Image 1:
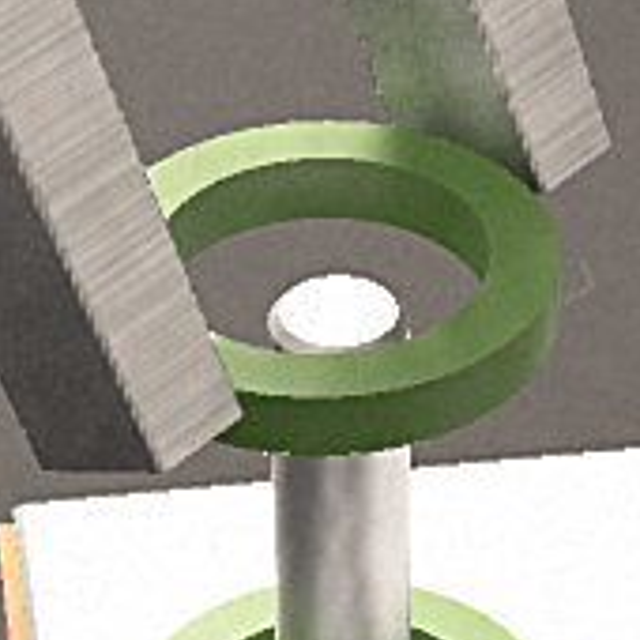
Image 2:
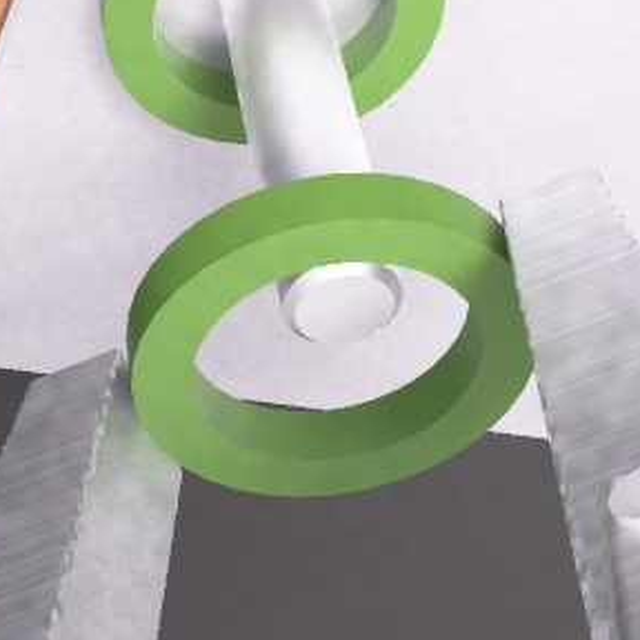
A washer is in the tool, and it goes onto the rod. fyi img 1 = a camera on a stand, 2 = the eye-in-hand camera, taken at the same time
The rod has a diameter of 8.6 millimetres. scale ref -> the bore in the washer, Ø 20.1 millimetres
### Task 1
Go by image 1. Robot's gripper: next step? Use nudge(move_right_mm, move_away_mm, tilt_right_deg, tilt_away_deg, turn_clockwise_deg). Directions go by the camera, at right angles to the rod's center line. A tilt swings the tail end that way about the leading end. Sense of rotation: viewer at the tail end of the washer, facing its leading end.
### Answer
nudge(1.0, 0.7, 0, 0, 0)
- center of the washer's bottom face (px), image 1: (322, 313)
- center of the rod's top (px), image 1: (339, 310)
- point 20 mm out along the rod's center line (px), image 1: (336, 30)
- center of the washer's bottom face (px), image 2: (328, 316)
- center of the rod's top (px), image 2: (344, 310)
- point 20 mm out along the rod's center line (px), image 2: (399, 543)
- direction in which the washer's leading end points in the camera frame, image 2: [-0.16, -0.66, 0.73]
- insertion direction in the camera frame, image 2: [-0.17, -0.66, 0.73]
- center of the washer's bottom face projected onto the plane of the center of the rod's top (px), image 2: (327, 313)
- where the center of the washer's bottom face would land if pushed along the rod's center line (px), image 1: (322, 318)
